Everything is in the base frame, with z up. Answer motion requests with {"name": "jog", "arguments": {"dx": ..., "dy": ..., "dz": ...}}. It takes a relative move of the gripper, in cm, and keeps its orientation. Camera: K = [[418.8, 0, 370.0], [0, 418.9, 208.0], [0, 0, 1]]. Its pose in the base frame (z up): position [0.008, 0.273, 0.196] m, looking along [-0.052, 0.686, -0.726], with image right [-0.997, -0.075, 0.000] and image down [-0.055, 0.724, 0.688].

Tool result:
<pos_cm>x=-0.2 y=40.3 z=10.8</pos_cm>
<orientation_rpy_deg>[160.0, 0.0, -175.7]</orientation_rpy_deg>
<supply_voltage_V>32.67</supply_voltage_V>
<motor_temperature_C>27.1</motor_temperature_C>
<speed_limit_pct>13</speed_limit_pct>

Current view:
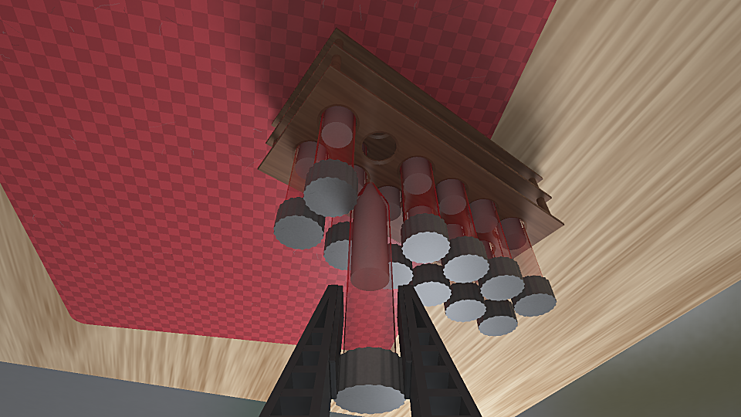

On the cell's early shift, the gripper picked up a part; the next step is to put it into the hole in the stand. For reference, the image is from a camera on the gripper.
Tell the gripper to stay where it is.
{"name": "jog", "arguments": {"dx": 0.0, "dy": 0.0, "dz": 0.0}}
